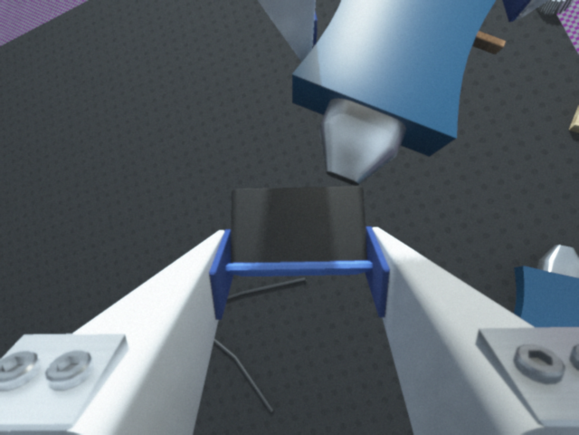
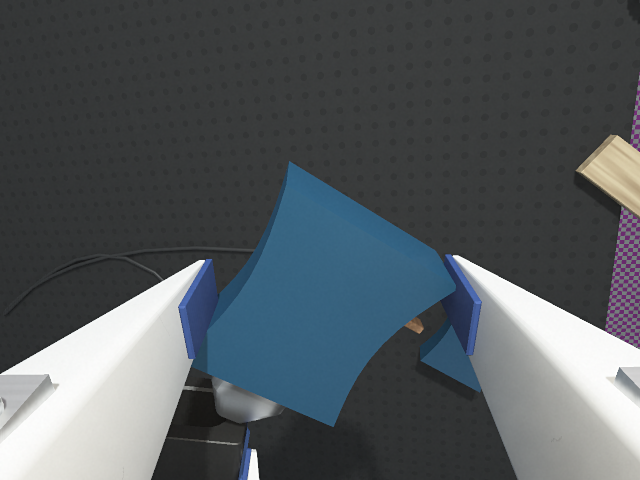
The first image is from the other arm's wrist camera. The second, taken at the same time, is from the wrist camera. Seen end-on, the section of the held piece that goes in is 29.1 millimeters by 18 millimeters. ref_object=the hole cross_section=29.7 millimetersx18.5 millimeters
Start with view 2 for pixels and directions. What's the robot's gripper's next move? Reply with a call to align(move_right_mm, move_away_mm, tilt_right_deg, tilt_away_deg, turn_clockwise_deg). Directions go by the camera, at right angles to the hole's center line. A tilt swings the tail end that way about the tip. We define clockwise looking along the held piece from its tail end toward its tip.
align(-15.0, 9.3, -22, 9, 2)
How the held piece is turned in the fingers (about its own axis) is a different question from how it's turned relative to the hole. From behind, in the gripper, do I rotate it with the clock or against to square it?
with
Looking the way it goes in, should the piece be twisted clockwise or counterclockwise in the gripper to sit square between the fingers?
It should be twisted clockwise in the gripper.
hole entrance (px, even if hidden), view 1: (297, 199)
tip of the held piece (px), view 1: (342, 178)
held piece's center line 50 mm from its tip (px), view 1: (392, 54)
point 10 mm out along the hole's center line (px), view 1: (296, 173)
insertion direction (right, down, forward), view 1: [0.02, 0.98, -0.19]
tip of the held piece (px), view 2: (231, 411)
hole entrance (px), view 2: (191, 404)
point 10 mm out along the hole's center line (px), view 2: (192, 383)
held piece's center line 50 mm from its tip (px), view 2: (302, 316)
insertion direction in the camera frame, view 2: [-0.16, 0.93, 0.32]
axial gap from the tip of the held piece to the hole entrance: 5.5 mm
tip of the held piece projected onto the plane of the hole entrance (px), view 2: (230, 422)
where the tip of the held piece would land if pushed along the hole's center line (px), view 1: (343, 193)
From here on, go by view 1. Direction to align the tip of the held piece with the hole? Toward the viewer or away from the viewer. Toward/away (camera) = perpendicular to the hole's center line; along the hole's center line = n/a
away
